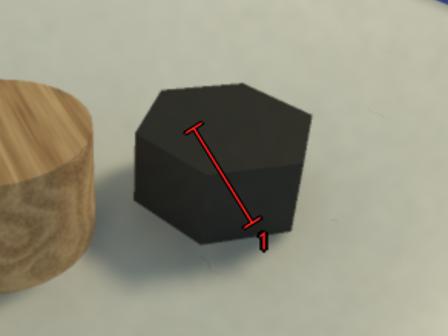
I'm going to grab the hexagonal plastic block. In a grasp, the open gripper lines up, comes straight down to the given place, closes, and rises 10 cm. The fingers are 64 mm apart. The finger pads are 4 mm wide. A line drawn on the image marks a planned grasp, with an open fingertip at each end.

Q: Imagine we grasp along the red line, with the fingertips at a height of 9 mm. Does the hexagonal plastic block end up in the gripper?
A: Yes
